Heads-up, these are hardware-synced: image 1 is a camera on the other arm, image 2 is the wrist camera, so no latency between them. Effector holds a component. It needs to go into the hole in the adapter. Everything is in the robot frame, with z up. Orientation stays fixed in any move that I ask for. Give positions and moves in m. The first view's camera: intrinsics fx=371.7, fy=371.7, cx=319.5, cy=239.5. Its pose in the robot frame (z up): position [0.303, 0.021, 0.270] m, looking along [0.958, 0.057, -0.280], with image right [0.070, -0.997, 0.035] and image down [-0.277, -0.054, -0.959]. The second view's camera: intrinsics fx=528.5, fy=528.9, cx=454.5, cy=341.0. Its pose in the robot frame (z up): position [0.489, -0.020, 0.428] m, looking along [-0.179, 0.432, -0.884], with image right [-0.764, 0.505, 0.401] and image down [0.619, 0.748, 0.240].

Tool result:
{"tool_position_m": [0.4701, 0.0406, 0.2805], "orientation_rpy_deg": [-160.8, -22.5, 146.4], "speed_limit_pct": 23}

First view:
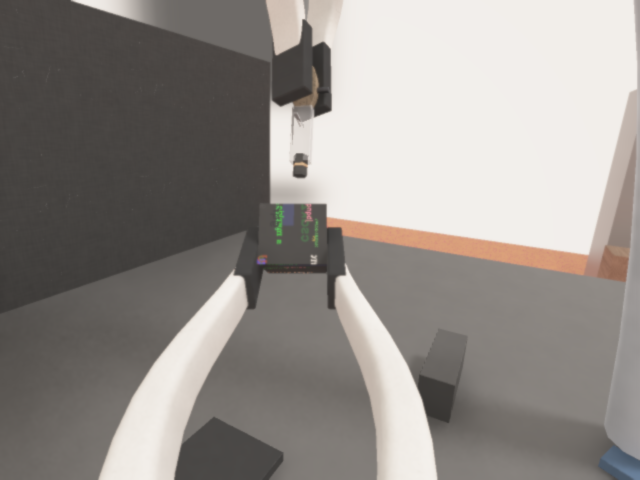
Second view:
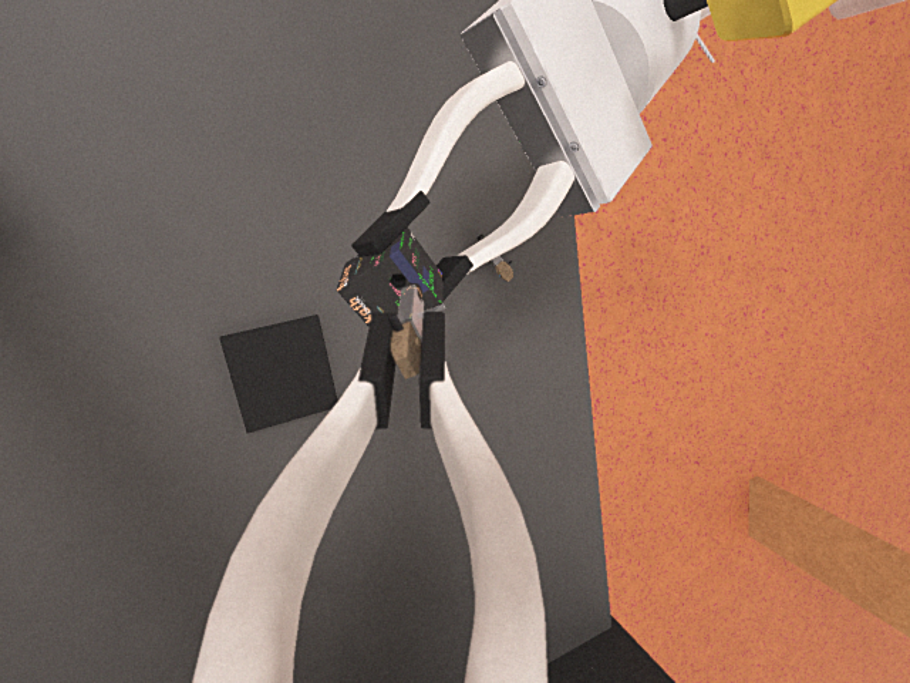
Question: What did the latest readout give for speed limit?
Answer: 23%
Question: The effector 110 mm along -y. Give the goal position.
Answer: [0.4701, -0.0694, 0.2805]
